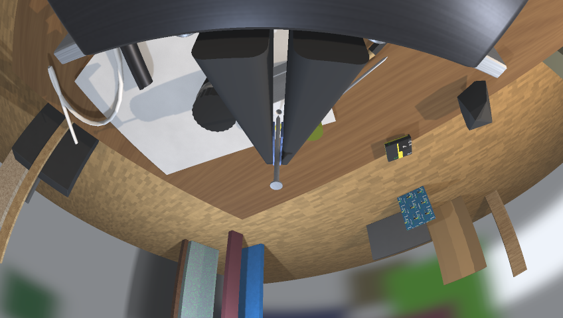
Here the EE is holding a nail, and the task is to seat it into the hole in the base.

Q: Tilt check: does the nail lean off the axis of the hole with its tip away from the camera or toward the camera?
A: Away
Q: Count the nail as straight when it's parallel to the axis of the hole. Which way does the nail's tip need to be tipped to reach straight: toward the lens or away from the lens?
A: Toward the lens, by 5°.
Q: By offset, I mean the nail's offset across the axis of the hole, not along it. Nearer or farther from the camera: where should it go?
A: nearer
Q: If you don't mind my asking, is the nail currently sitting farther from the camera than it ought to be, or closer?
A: farther
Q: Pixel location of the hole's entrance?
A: [278, 112]
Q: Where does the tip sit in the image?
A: [278, 115]
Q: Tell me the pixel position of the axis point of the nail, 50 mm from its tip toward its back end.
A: [276, 162]
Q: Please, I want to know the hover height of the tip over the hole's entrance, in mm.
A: 1 mm
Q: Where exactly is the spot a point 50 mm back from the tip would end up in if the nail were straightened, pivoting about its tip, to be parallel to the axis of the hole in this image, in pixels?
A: [278, 168]
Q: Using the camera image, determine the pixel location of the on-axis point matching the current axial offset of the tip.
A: [278, 113]
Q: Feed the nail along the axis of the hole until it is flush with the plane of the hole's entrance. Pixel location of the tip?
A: [278, 114]
